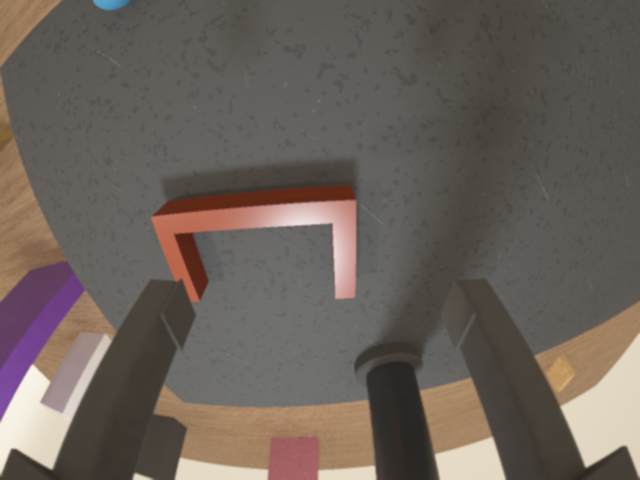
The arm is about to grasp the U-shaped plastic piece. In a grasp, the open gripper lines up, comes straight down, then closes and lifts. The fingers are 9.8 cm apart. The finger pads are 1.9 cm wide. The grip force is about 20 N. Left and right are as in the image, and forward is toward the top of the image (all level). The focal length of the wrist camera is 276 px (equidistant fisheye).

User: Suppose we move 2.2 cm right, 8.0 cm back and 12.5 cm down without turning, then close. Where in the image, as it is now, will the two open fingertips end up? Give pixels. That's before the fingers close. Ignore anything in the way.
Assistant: (288, 268) and (396, 267)

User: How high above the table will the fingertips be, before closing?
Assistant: 0.5 cm

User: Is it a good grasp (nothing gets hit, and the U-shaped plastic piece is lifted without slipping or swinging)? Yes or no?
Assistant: Yes
